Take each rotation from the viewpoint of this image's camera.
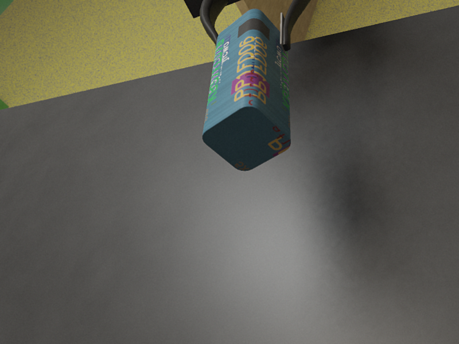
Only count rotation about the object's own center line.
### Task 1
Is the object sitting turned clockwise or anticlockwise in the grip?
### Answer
anticlockwise
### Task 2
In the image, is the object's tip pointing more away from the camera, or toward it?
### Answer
toward
